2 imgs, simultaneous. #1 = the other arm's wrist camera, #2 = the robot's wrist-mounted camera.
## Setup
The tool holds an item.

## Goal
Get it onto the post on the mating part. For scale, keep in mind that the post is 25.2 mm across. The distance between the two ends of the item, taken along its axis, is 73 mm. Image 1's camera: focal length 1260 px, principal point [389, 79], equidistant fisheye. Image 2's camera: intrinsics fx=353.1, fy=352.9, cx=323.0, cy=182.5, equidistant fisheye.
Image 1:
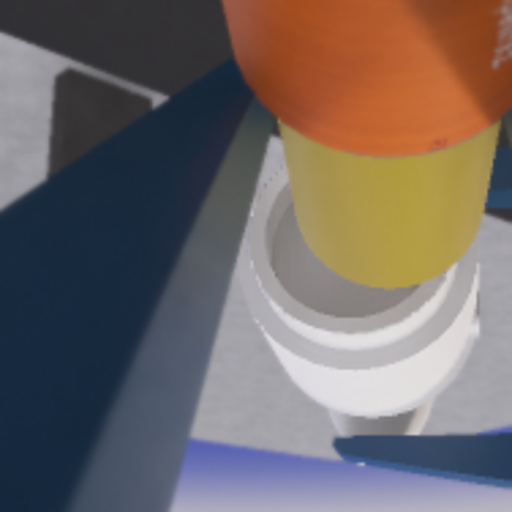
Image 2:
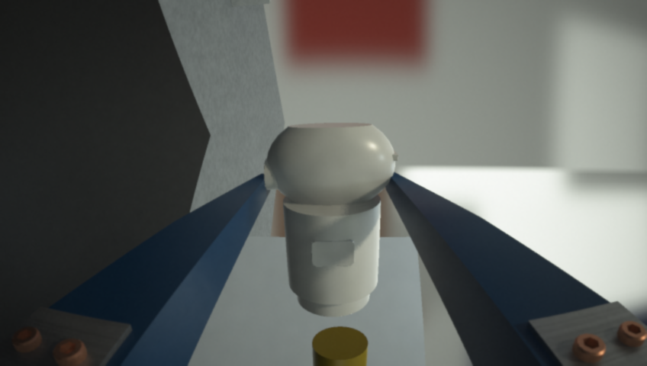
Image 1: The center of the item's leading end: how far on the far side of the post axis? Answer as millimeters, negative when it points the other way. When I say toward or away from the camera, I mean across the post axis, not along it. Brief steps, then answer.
Image 1: leading end at [351, 233], post at [389, 197]
Image 2: leading end at [333, 295], post at [340, 342]
Let g be the gap along the axis, d the offset away from image 1's camera, and s the offset to the right in image 1
s ≈ -5.5 mm
In image 1 it looks 5.4 mm out along the axis: 0.37 g - 0.93 d - 0.04 s = 5.4
In image 2 it looks 20.5 mm out along the axis: 0.78 g - 0.62 s = 20.5
Solving: g = 21.9 mm, d = 3.1 mm
So: 3.1

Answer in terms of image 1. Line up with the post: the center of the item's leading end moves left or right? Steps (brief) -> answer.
Leading end at [351, 233], post at [389, 197]
Gap along the axis ≈ 21.8 mm
Pushed straight on, it lands at [347, 176]
Its miss has a component of 41.2 px left
Scale that way ≈ 7.54 px/mm
Offset = 41.2 / 7.54 = 5.5 mm
So: right
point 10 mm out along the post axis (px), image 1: [389, 224]
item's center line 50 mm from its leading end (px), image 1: [375, 323]
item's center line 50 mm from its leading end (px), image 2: [331, 185]
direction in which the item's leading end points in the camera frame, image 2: [0.02, 0.96, 0.27]
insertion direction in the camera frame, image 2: [0.01, 0.98, 0.22]
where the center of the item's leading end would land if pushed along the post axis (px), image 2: [333, 335]
